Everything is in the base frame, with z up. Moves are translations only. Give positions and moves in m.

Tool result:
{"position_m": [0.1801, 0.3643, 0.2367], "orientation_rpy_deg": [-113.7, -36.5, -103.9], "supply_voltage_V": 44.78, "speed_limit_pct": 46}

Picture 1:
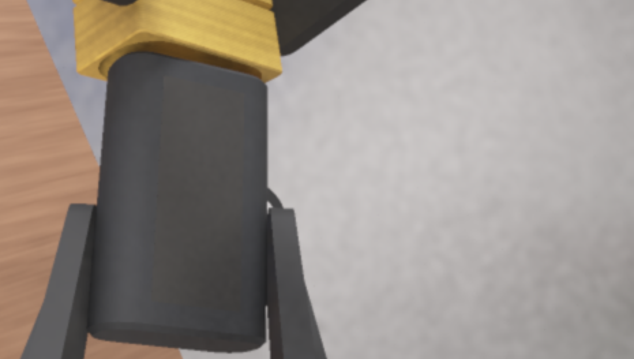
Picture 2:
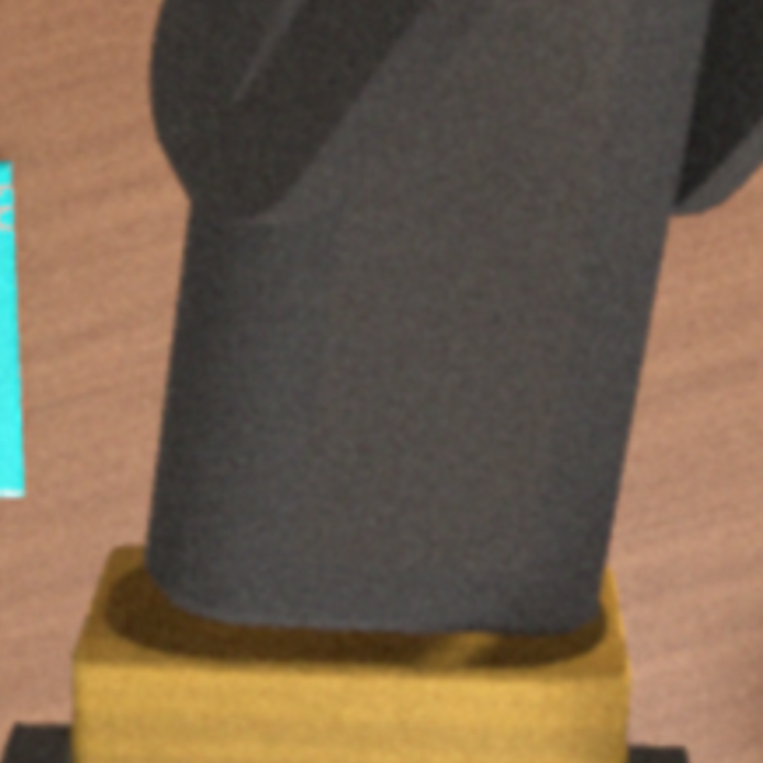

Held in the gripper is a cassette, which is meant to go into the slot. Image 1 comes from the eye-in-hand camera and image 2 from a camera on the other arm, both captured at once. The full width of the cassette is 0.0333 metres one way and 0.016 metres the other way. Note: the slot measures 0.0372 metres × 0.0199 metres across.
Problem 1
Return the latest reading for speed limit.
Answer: 46%

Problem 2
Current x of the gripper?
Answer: 0.1801 m

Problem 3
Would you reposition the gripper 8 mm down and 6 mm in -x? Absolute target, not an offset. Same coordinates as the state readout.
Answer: [0.1741, 0.3643, 0.2287]
